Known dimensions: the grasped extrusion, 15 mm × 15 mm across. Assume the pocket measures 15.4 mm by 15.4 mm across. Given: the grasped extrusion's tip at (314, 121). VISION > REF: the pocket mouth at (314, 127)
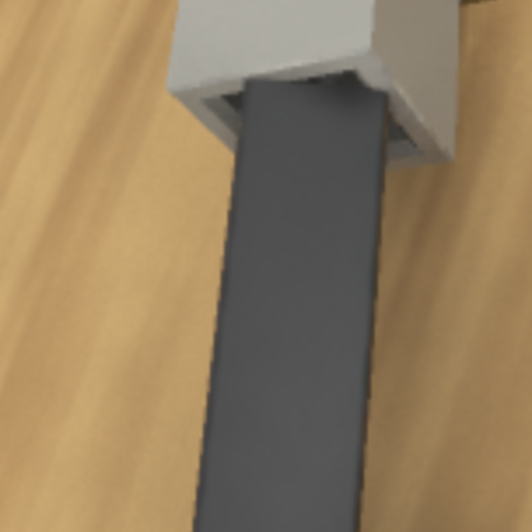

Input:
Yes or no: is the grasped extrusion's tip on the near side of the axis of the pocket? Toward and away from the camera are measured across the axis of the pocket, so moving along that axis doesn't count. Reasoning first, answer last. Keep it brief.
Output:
Tip at (314, 121), pocket at (314, 127)
Gap along the axis ≈ 0.5 mm
Pushed straight in, it lands at (314, 117)
Its miss has a component of 9.7 px to the near side
Scale that way ≈ 4.73 px/mm
Offset = 9.7 / 4.73 = 2.1 mm
So: yes
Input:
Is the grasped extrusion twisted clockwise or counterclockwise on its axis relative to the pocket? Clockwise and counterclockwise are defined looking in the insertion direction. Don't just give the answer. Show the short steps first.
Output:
Across its tip, its midline runs from (243, 115) to (384, 128)
Matched to the pocket, that would run from (252, 132) to (378, 110)
So it's rolled about 28° clockwise
So: clockwise
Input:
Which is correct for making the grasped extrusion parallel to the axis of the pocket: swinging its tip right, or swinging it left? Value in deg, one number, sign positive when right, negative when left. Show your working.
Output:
Tip at (314, 121)
30 mm back along its center line: (289, 385)
If it were straight, that would be at (289, 385)
The difference has a component of 0.0 px left
At about 10.25 px/mm, that's 0.0 / 10.25 = 0.0 mm
Its back end leans asin(0.0 / 30) = 0° that way
So: 0
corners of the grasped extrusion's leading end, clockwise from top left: (243, 77), (391, 90), (378, 161), (244, 149)
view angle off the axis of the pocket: 59 deg
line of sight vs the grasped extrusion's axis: 59 deg
